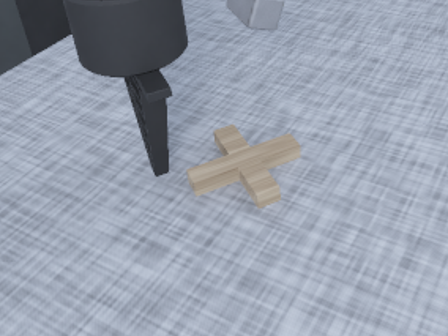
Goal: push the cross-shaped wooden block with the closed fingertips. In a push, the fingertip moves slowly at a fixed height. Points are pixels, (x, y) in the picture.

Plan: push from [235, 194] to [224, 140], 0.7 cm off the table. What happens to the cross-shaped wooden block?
It slides, and turns clockwise by about 45° (seen from above).

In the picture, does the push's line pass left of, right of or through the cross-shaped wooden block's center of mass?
Left of it

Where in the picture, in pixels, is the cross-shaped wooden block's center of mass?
[245, 163]

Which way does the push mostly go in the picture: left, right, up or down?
up
